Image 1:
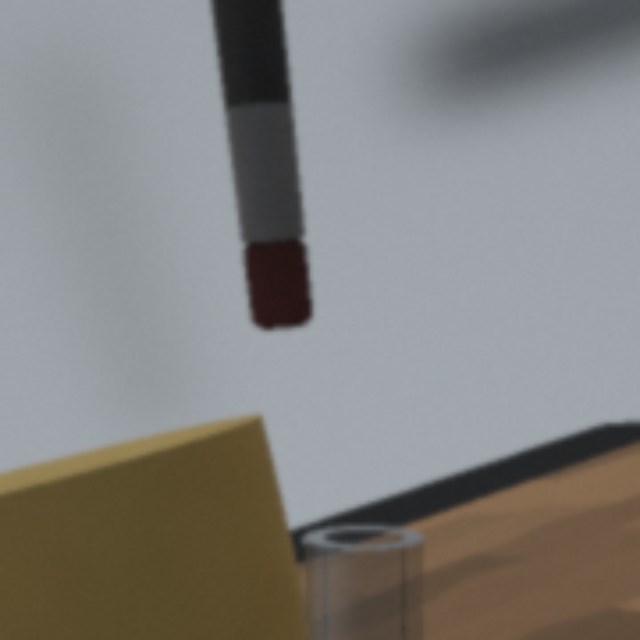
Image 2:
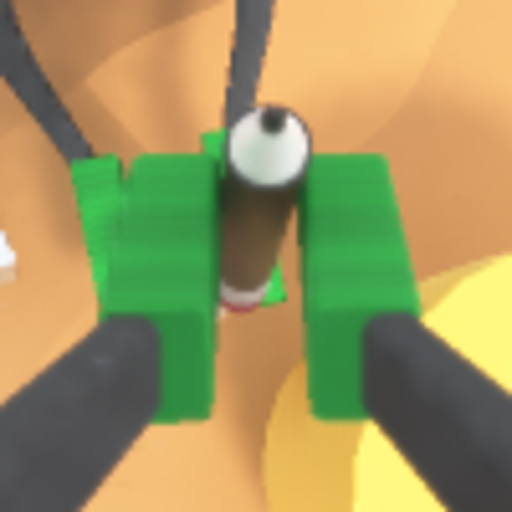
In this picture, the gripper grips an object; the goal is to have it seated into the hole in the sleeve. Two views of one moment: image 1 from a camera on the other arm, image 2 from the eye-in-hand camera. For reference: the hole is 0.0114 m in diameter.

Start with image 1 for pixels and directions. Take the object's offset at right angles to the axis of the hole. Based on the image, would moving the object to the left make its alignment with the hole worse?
Yes
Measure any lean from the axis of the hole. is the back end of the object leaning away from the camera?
no
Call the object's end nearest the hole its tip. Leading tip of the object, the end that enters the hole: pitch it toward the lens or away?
Toward the lens
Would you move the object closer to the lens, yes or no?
Yes
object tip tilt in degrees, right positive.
5.0
